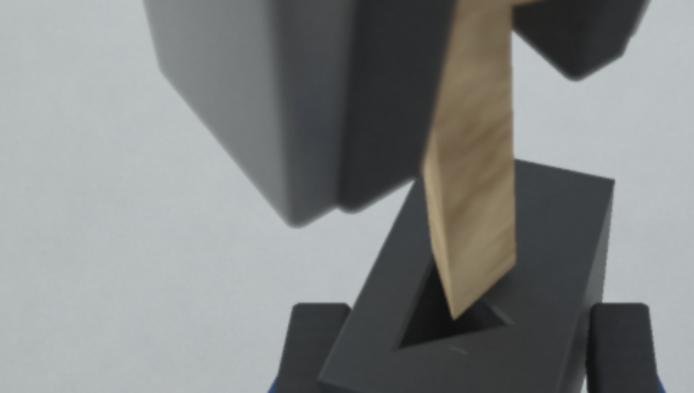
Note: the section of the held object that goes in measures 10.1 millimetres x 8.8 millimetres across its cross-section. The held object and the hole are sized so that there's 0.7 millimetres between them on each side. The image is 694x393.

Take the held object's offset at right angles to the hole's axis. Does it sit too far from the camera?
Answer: Yes.
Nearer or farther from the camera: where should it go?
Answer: nearer
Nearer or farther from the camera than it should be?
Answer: farther
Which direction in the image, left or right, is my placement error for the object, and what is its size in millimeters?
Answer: Right, 2.6 mm
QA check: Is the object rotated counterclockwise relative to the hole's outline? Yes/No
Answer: Yes
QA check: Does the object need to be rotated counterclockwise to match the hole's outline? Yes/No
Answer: No
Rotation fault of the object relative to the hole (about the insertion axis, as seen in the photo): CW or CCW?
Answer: CCW
